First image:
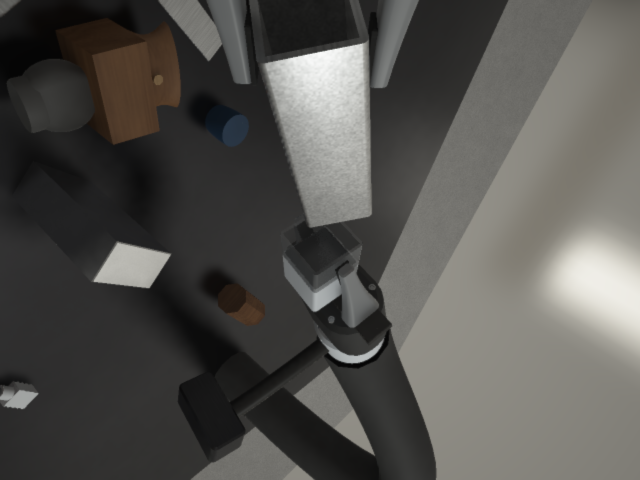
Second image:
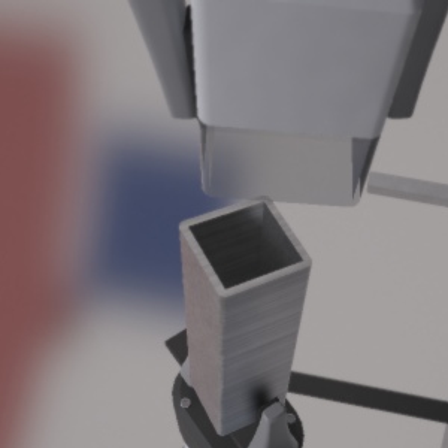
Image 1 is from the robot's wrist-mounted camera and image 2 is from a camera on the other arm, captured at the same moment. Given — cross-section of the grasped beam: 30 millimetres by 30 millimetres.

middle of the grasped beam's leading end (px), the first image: (334, 194)
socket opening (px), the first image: (321, 238)
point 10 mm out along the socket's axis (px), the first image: (321, 228)
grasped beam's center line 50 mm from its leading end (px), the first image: (322, 122)
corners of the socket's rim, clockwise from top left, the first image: (282, 233), (326, 207), (360, 243), (315, 272)
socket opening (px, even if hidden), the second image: (283, 137)
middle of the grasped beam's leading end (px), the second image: (245, 243)
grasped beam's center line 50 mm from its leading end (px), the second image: (240, 335)
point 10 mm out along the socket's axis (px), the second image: (280, 164)
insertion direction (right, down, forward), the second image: [0.10, -0.35, -0.93]
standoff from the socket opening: 48.2 mm
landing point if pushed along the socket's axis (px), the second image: (251, 133)
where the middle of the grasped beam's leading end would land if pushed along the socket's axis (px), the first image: (329, 247)

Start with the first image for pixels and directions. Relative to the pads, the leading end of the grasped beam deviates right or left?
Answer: right

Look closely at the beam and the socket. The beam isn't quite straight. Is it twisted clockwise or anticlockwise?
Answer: clockwise

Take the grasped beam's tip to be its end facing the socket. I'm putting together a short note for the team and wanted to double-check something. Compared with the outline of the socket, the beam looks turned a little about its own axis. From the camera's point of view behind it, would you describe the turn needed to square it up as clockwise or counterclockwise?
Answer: Counterclockwise

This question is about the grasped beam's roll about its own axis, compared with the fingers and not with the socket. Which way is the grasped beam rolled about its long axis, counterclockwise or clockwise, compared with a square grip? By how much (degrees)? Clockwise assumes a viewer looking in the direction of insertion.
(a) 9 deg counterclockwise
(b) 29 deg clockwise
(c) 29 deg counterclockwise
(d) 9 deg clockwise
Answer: a

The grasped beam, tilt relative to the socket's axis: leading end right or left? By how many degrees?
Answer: right, 7 deg

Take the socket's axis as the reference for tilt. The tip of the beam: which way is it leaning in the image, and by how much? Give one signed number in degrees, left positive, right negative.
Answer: -7°

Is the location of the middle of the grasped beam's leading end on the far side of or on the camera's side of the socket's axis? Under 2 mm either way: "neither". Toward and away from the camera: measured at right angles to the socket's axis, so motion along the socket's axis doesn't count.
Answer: camera's side

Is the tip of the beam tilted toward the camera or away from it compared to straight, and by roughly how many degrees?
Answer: Away from the camera, 7°

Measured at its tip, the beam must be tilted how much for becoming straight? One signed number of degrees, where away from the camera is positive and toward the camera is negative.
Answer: -7°

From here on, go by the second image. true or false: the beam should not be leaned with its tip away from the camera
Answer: true

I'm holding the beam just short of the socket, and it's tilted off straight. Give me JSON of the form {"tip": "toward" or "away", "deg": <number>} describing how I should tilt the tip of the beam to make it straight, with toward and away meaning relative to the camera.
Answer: {"tip": "toward", "deg": 10}
